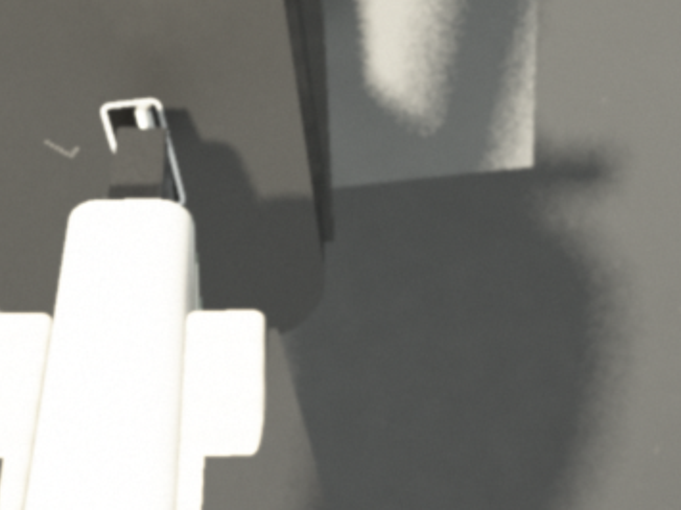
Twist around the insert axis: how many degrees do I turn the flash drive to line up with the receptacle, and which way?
8°, counterclockwise
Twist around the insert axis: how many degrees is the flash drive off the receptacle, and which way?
8°, clockwise
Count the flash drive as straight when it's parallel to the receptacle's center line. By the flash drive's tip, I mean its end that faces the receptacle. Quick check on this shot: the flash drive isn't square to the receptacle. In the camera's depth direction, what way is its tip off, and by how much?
Toward the camera, 3°
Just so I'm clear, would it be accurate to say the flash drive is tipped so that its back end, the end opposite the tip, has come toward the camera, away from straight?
No
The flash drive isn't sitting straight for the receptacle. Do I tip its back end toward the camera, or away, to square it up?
Toward
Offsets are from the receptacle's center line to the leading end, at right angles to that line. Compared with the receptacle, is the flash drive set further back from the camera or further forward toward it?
Further forward
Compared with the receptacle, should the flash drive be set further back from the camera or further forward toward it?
Further back
